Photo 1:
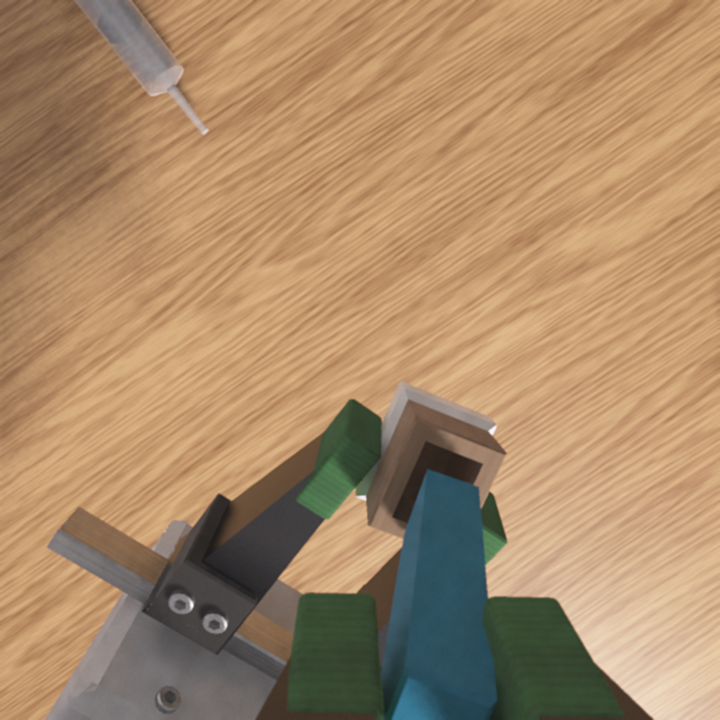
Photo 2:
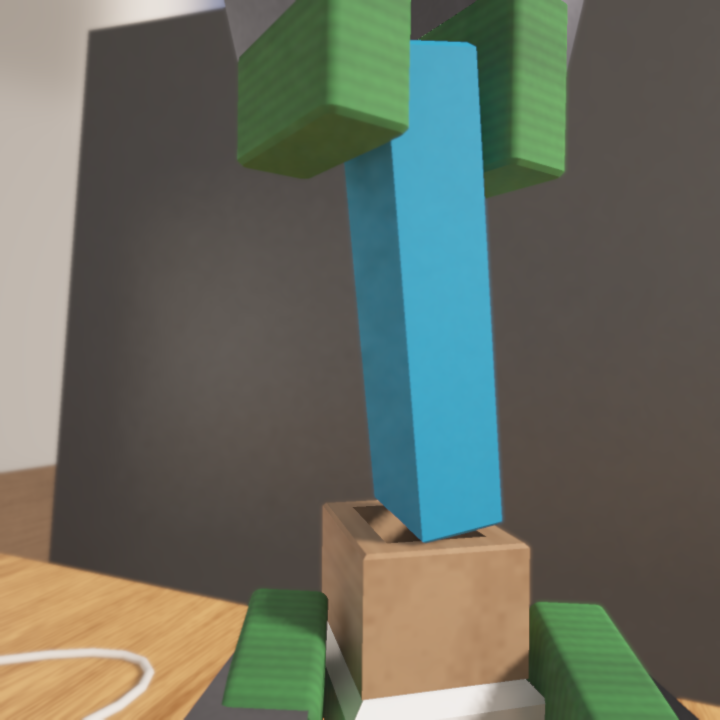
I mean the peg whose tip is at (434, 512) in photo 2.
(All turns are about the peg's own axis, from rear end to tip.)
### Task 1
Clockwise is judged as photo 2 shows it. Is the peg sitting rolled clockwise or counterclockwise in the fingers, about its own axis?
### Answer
clockwise

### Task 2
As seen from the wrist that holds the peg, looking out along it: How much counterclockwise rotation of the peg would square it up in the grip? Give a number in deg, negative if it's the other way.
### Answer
15

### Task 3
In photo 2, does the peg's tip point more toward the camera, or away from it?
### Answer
away

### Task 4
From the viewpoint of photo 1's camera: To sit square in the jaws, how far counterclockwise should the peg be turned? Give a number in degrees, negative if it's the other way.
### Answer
15

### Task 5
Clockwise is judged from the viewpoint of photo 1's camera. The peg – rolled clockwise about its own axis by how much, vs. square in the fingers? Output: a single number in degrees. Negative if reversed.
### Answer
15
